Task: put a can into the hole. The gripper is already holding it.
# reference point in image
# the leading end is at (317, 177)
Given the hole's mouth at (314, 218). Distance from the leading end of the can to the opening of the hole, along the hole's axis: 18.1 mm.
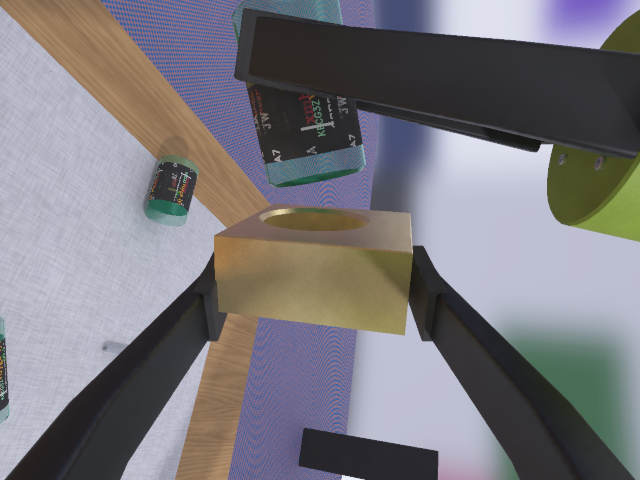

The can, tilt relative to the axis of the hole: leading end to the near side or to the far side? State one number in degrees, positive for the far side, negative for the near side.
-1
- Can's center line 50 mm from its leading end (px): (294, 56)
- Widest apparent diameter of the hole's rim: 102 px
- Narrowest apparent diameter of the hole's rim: 21 px
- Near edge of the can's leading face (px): (317, 182)
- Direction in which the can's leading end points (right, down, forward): [0.19, 0.95, 0.23]
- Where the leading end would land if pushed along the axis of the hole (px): (316, 218)
